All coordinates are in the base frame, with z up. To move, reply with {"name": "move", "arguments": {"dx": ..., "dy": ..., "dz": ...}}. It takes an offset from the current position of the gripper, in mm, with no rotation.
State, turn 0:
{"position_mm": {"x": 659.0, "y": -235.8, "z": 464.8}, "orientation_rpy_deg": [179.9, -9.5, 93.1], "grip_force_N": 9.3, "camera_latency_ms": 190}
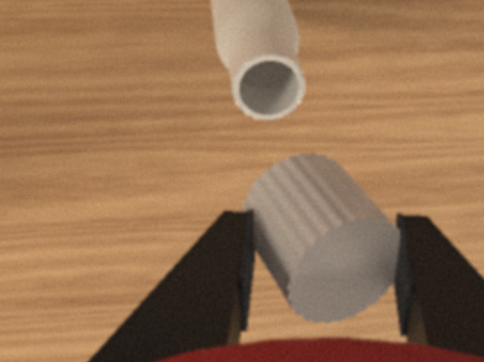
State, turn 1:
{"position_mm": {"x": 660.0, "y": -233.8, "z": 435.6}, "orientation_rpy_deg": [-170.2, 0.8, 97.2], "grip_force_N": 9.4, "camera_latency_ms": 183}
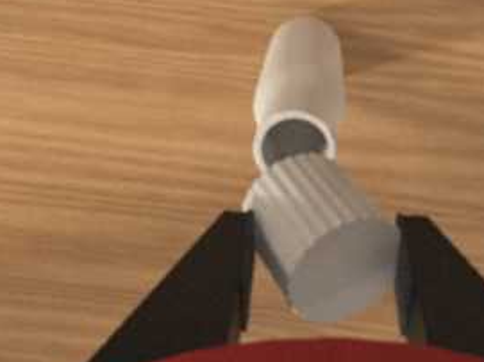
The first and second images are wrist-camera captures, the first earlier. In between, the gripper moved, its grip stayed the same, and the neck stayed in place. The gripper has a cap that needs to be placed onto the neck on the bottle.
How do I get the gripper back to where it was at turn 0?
{"name": "move", "arguments": {"dx": -1.0, "dy": -2.0, "dz": 29.2}}
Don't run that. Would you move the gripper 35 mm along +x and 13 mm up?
{"name": "move", "arguments": {"dx": 35.0, "dy": 0.0, "dz": 13.0}}
